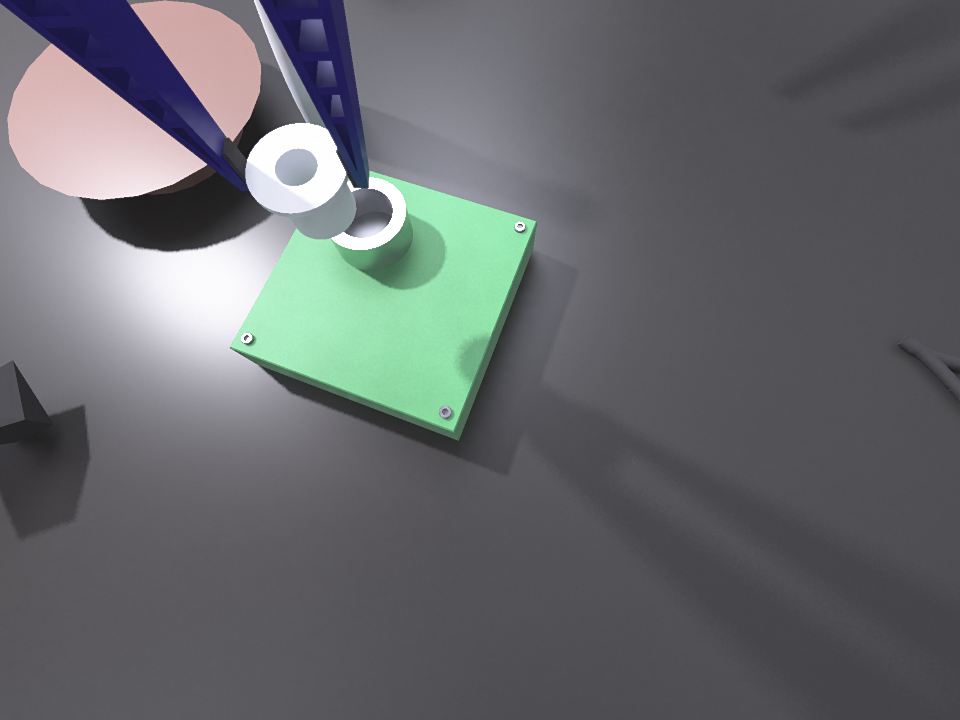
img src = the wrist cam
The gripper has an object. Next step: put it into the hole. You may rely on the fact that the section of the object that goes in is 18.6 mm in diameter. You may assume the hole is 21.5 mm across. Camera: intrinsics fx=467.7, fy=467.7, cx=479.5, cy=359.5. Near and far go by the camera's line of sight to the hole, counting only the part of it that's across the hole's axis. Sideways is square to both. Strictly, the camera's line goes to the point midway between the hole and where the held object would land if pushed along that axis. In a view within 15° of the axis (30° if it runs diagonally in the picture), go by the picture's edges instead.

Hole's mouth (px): x=364, y=212
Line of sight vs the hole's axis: 38°
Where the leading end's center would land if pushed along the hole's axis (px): x=357, y=268

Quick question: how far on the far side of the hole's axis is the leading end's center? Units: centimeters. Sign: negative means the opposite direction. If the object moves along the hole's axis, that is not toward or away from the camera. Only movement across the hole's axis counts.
-2.03

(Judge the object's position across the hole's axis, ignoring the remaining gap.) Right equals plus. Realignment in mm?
11.1 mm

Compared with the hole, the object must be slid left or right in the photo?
Right
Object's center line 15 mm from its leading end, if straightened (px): x=303, y=174

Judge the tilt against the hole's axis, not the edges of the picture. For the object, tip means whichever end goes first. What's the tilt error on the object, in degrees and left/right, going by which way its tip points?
2° right

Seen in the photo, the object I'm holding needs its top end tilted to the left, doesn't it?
No
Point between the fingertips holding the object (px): x=305, y=181

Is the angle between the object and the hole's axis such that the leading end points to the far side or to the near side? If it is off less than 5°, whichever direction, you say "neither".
neither

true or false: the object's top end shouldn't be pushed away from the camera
false

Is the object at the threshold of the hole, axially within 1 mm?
No
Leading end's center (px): x=323, y=209
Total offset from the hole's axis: 2.31 cm
